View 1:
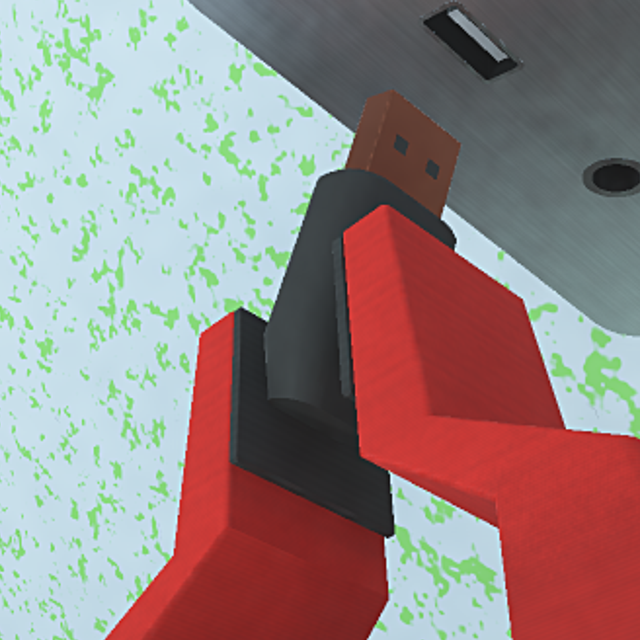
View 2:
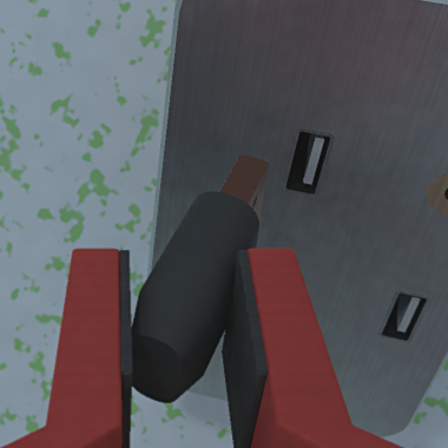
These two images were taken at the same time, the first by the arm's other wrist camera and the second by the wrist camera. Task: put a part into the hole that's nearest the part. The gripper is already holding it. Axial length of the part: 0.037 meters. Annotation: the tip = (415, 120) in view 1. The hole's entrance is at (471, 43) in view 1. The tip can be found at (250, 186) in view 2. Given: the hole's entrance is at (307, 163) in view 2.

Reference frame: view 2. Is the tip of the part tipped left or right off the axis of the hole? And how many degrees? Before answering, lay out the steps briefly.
Tip at (250, 186)
30 mm back along its center line: (175, 328)
If it were straight, that would be at (217, 343)
The difference has a component of 44.5 px left
At about 7.95 px/mm, that's 44.5 / 7.95 = 5.6 mm
Its rear end leans asin(5.6 / 30) = 11° that way, so its tip points right
So: right, 11°
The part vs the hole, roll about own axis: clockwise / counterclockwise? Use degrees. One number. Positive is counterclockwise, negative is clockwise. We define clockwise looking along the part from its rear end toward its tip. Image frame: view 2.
2
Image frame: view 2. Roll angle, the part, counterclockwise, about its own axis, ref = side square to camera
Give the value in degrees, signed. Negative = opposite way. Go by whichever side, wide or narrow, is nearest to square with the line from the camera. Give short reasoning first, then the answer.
Across its tip, its midline runs from (236, 182) to (264, 191)
Square to the camera, that would run from (237, 180) to (263, 193)
So it's rolled about 14° counterclockwise
So: 14
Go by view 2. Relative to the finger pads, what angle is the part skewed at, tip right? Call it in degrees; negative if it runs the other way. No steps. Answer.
26
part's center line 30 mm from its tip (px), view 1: (343, 358)
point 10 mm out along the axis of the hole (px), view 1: (465, 110)
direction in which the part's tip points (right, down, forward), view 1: [0.31, -0.83, 0.46]
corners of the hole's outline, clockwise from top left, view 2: (299, 130), (331, 136), (314, 194), (285, 188)
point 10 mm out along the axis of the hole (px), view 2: (301, 206)
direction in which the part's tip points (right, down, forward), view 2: [0.44, -0.59, 0.68]
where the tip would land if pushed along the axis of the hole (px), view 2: (256, 156)
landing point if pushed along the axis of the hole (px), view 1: (421, 72)
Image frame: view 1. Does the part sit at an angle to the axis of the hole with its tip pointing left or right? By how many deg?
right, 8°
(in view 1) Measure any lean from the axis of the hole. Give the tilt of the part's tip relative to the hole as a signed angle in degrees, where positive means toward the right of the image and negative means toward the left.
+8°
